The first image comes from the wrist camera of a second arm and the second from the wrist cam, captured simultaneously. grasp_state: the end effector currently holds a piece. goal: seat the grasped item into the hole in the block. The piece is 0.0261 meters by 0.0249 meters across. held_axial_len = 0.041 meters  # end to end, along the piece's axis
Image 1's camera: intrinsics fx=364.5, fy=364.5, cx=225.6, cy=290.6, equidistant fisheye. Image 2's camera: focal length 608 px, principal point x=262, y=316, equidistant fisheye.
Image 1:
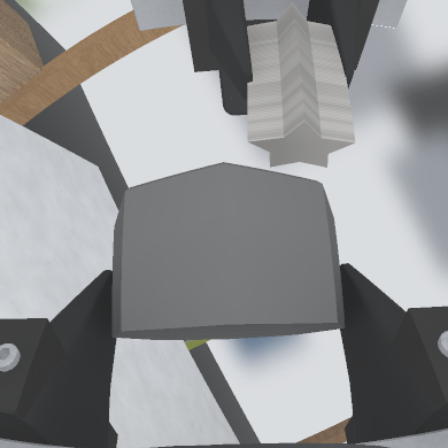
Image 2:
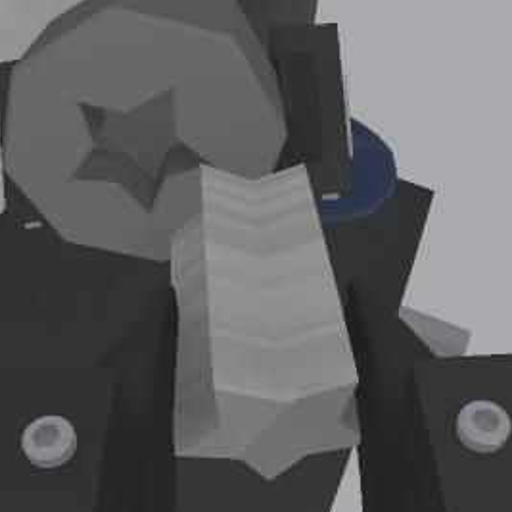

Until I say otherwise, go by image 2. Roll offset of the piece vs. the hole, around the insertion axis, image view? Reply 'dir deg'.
cw 8

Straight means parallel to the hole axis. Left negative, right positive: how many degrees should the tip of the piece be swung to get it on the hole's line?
4°

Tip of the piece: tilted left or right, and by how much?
Left by 4°

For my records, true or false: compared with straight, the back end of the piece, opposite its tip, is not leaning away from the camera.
False

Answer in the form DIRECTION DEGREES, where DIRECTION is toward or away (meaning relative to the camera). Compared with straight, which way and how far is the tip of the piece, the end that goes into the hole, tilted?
toward 4

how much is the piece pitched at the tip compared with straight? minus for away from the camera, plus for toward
+4°

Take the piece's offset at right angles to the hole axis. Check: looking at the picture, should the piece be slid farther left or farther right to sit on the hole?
Farther left

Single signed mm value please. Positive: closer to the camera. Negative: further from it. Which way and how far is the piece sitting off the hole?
-1.0
